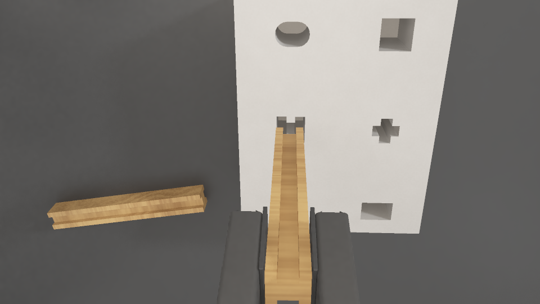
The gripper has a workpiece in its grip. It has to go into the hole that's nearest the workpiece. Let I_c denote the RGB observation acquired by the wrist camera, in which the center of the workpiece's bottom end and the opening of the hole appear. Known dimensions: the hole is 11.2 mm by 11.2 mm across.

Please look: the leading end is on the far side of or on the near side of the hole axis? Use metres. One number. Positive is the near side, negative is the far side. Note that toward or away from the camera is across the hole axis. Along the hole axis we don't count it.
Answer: 0.0020
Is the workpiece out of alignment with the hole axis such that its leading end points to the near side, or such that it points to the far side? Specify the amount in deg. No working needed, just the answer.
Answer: 0.0°
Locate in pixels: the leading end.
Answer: x=289, y=139
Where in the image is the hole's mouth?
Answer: x=290, y=129
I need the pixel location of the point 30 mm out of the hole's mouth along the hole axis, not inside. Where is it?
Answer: x=290, y=164
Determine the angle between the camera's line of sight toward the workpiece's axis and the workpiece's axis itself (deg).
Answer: 24.2°
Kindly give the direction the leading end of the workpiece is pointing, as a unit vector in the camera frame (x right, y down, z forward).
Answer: [0.04, -0.43, 0.90]
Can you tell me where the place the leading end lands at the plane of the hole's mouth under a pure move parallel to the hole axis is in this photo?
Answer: x=289, y=125
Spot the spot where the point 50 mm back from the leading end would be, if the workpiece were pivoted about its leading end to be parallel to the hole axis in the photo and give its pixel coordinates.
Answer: x=288, y=216
